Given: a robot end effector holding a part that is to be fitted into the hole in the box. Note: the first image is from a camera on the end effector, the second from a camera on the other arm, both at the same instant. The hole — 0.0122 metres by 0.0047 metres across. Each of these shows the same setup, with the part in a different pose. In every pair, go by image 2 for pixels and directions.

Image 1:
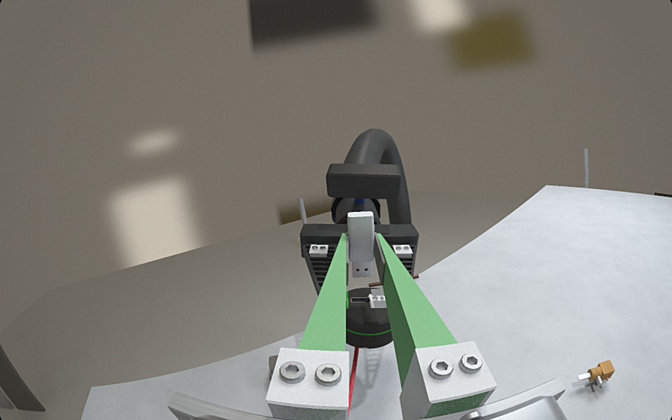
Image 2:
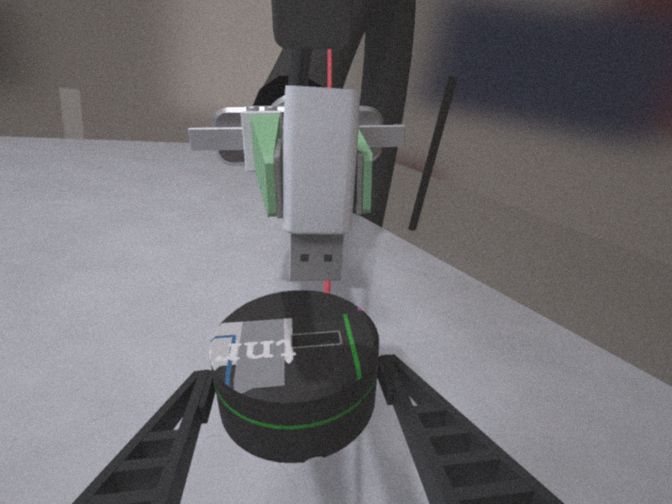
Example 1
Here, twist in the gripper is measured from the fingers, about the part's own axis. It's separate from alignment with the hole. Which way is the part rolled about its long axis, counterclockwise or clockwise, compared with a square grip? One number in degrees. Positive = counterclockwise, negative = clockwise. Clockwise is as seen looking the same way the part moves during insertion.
0

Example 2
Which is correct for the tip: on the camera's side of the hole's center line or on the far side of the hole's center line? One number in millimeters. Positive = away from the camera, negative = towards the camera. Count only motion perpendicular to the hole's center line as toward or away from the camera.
-0.1

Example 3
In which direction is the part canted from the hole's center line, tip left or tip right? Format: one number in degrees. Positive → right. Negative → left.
-3
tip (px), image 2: [314, 276]
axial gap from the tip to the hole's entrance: 18.6 mm

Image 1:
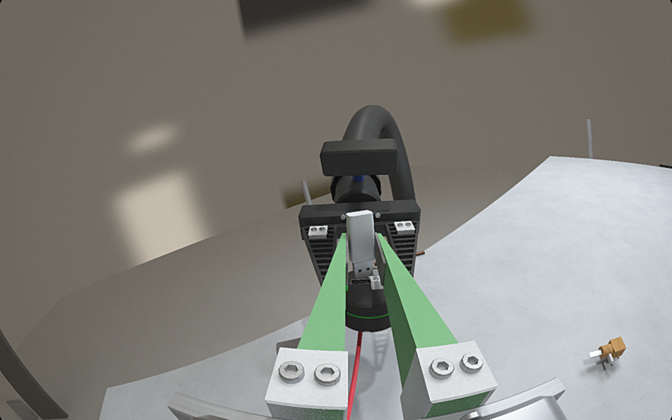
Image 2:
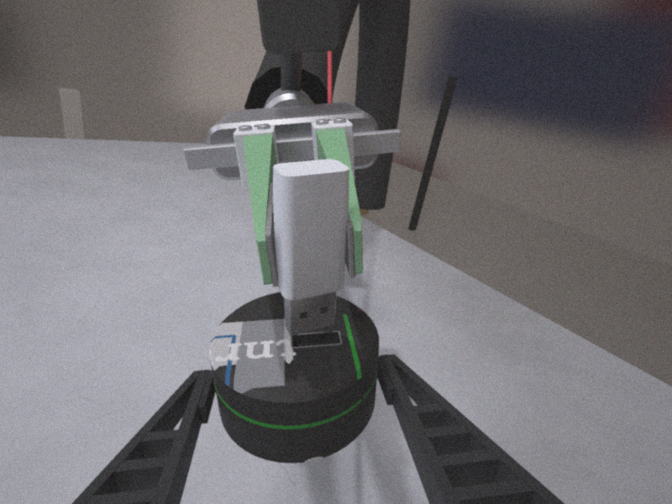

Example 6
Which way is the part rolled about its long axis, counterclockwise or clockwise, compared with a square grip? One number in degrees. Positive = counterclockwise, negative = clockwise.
17

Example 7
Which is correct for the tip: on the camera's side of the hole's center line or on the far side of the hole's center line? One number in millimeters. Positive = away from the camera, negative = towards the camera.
0.5

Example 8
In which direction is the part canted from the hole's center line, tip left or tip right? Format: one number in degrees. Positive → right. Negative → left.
-2
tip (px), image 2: [310, 325]
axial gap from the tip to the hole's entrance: 4.2 mm

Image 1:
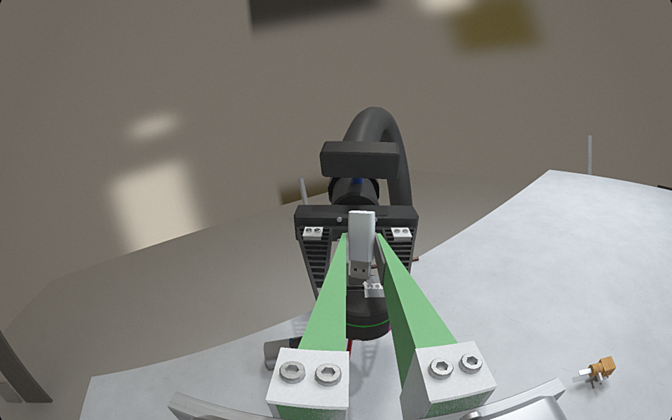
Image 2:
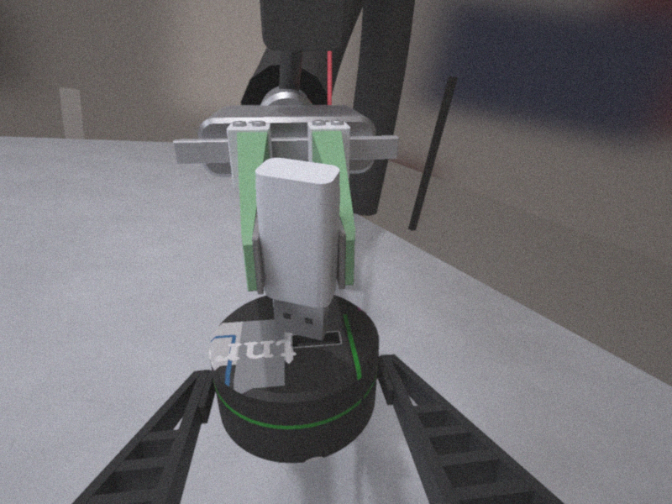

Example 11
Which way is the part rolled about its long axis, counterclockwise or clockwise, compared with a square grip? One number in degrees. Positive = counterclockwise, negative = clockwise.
-22

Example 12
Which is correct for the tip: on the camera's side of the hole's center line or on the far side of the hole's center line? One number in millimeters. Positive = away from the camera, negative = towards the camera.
-3.2

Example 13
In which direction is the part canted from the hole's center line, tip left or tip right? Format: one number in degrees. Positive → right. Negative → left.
-1
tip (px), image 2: [301, 329]
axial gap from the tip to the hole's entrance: 6.0 mm
